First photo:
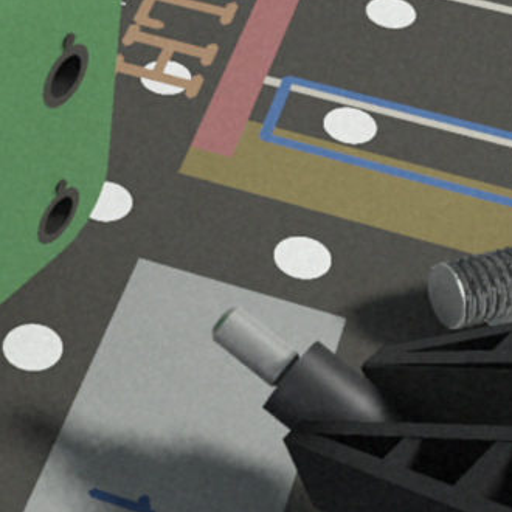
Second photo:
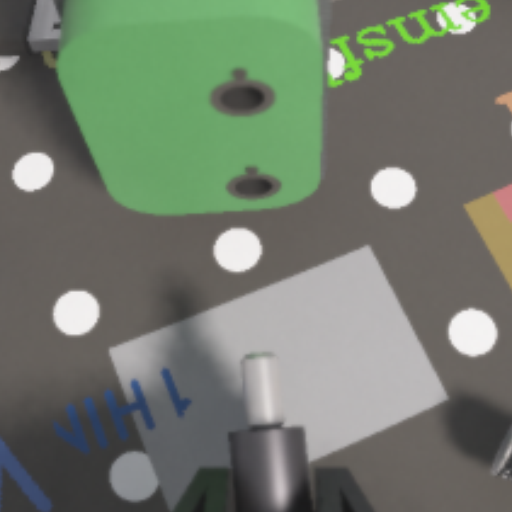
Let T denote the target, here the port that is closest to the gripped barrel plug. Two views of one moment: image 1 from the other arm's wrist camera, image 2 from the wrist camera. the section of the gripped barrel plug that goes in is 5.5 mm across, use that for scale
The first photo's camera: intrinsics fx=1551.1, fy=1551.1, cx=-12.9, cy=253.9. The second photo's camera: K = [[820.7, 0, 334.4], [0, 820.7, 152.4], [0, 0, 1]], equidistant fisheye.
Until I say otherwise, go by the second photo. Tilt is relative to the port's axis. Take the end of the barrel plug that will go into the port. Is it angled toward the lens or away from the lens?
Toward the lens
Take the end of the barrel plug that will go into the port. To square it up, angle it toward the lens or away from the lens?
Away from the lens
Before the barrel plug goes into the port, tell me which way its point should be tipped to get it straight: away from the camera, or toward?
Away
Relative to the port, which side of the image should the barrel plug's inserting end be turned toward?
Right
